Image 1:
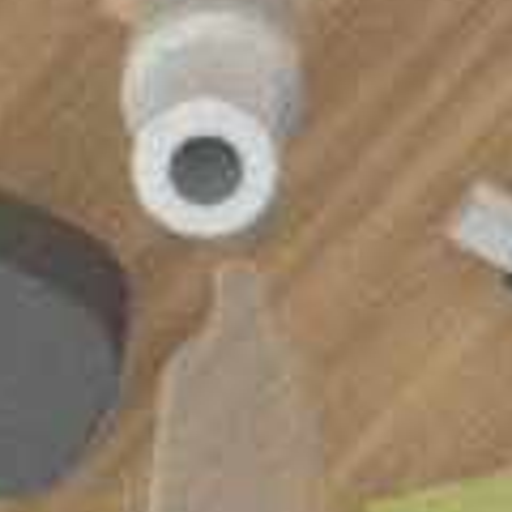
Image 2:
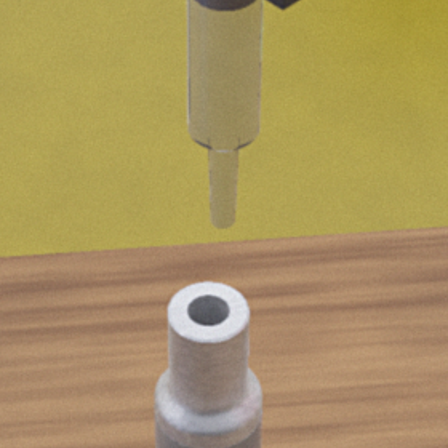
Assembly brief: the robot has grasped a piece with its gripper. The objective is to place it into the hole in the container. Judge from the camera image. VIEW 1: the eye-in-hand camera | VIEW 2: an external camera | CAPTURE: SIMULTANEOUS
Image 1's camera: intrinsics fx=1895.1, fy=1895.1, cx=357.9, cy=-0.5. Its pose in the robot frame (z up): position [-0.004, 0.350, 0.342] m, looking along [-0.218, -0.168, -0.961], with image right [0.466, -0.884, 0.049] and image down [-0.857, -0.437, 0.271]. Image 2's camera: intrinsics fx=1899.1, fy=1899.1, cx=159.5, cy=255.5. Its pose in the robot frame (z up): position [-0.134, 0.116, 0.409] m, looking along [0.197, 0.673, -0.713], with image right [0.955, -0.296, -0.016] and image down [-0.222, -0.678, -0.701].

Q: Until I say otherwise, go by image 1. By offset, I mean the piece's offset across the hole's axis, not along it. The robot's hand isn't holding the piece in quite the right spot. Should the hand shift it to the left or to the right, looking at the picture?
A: It should shift it to the left.
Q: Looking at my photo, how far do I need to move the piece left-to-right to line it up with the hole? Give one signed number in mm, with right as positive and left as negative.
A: -3.5 mm
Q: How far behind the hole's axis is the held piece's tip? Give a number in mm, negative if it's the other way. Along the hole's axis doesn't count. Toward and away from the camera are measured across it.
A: 0.2
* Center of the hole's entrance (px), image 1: [205, 170]
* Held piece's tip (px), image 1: [240, 278]
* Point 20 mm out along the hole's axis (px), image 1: [199, 254]
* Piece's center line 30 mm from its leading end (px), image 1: [235, 459]
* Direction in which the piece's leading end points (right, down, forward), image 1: [-0.05, -0.27, 0.96]
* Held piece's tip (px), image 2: [222, 220]
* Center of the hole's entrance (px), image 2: [208, 310]
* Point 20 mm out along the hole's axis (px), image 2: [208, 227]
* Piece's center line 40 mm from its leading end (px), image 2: [224, 24]
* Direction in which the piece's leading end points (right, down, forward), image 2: [0.02, 0.70, 0.71]
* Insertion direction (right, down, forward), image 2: [0.02, 0.70, 0.71]
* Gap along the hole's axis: 24.2 mm
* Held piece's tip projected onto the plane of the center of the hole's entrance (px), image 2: [221, 322]
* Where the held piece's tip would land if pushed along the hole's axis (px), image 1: [242, 174]
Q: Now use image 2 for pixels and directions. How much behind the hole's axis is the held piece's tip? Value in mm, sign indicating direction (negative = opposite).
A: -2.7
